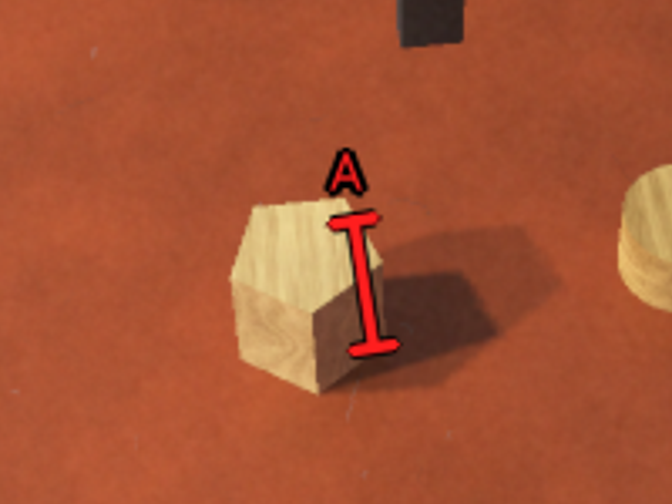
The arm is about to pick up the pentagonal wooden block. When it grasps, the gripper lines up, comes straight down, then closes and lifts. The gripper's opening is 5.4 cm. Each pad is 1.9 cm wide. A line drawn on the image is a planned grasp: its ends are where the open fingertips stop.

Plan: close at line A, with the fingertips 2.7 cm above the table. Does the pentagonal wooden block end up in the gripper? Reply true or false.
true
